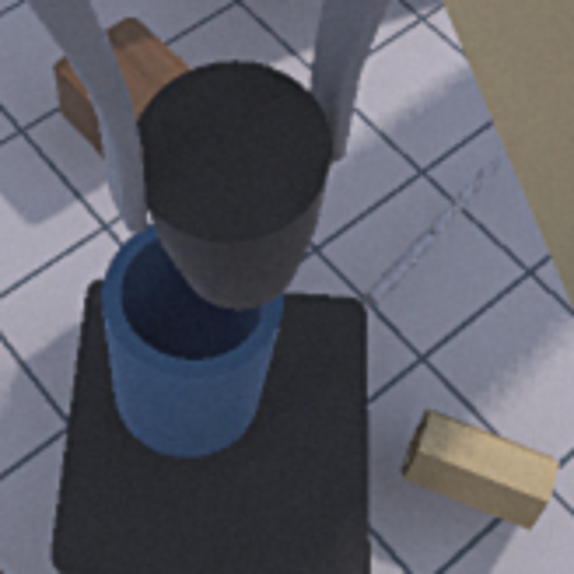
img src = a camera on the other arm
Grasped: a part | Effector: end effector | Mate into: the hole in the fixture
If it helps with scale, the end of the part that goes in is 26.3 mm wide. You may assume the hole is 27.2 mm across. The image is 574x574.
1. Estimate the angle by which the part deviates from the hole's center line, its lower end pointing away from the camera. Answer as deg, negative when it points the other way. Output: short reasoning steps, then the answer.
If it were straight, the part would be seen about 30° from end-on
It's seen about 21° from end-on
Its top leans 30 - 21 = 9° toward the camera, so its lower end points away from the camera
Final answer: 9

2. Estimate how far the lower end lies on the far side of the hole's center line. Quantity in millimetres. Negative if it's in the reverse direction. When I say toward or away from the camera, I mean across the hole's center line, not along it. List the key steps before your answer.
Lower end at [240, 251], hole at [193, 293]
Gap along the axis ≈ 9.5 mm
Pushed straight in, it lands at [236, 276]
Its miss has a component of 21.0 px away from the camera
Scale that way ≈ 4.73 px/mm
Offset = 21.0 / 4.73 = 4.4 mm
Final answer: 4.4

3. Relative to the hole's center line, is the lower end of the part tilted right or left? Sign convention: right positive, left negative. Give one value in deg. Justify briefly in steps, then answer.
Lower end at [240, 251]
30 mm back along its center line: [233, 179]
If it were straight, that would be at [255, 152]
The difference has a component of 19.2 px left
At about 6.73 px/mm, that's 19.2 / 6.73 = 2.9 mm
Its top leans asin(2.9 / 30) = 6° that way, so its lower end points right
Final answer: 6

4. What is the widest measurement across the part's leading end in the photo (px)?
121 px

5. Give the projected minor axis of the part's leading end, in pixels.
112 px

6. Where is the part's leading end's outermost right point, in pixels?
[300, 256]

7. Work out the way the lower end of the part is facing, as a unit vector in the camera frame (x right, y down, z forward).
[0.10, 0.29, 0.95]
